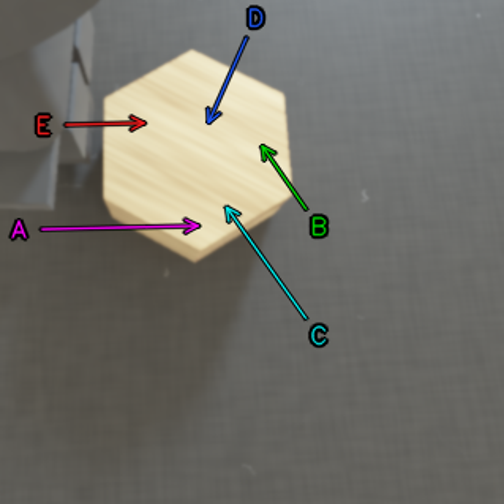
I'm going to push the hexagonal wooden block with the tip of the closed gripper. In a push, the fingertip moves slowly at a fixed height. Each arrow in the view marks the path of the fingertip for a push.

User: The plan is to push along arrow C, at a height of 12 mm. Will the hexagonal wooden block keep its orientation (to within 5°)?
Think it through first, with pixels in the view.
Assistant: The push goes from (305, 318) to (226, 207).
In the view, it goes mostly up.
The center of mass is at (193, 159).
The push's line passes through the center of mass.
Pushing up, through the center of mass, slides it with almost no turn.
Answer: Yes
